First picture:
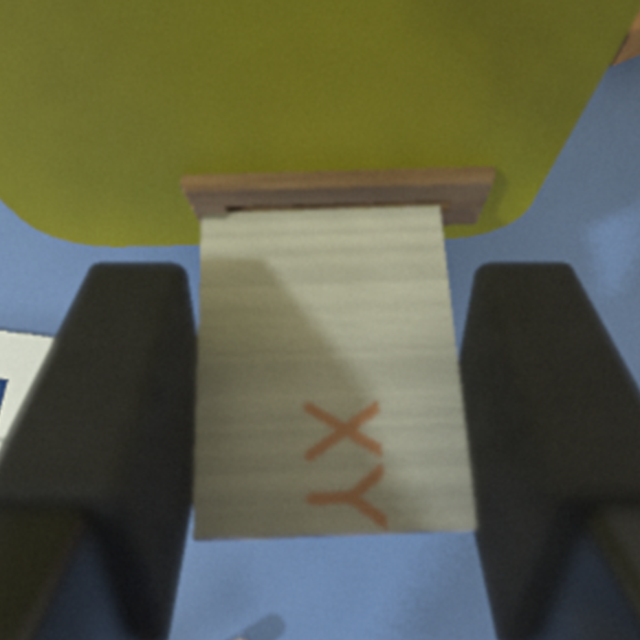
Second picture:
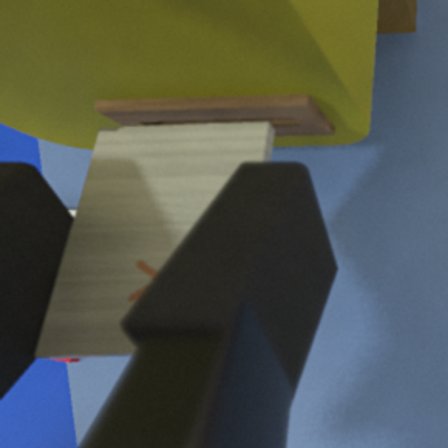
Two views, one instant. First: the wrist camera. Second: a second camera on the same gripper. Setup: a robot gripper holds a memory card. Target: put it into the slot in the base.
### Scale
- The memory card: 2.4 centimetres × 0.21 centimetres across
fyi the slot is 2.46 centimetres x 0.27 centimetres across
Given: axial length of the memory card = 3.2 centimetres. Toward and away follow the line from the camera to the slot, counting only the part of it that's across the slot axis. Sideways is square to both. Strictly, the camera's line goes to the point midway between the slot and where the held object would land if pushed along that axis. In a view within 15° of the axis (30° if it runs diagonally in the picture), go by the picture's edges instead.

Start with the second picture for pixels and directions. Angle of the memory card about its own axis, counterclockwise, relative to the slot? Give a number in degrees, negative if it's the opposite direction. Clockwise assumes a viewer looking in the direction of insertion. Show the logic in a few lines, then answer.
Across its leading end, its midline runs from (106, 130) to (271, 125)
Matched to the slot, that would run from (109, 132) to (269, 122)
So it's rolled about 3° clockwise
So: -3

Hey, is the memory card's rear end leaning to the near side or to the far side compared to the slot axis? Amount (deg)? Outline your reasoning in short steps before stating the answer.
If it were straight, the memory card would be seen about 67° from end-on
It's seen about 62° from end-on
Its rear end leans 67 - 62 = 5° to the near side, so its leading end points to the far side
So: Near side, 5 deg

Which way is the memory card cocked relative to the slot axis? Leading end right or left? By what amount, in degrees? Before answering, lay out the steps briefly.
Leading end at (189, 127)
20 mm back along its center line: (161, 260)
If it were straight, that would be at (165, 263)
The difference has a component of 3.9 px left
At about 9.16 px/mm, that's 3.9 / 9.16 = 0.4 mm
Its rear end leans asin(0.4 / 20) = 1° that way, so its leading end points right
So: Right, 1 deg

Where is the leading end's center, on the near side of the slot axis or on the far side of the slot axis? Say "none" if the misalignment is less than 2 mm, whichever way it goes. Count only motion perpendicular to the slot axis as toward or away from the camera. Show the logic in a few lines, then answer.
The second picture: leading end at (189, 127), slot at (220, 124)
The first picture: leading end at (320, 214), slot at (337, 208)
Let g be the gap along the axis, d the offset away from the second picture's camera, and s the offset to the right in the second picture
s ≈ -3.9 mm
In the second picture it looks 1.5 mm out along the axis: 0.92 g + 0.4 d + 0.01 s = 1.5
In the first picture it looks -1.7 mm across the axis (right is positive): -0.59 d + 0.81 s = -1.7
Solving: g = 2.7 mm, d = -2.5 mm
So: Near side

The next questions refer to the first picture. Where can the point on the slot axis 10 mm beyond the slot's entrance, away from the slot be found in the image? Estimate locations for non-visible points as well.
(338, 294)

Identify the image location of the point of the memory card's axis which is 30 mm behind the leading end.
(333, 513)

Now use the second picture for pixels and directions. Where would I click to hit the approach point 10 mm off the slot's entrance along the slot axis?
(211, 184)

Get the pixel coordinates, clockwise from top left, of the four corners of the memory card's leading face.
(100, 126), (268, 121), (274, 129), (111, 134)

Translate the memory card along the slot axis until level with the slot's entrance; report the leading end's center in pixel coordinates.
(192, 110)

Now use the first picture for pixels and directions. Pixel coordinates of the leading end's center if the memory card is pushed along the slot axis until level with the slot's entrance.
(320, 190)

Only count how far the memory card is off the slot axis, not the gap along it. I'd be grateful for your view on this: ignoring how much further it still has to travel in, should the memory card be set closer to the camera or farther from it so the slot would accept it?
farther

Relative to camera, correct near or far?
Far
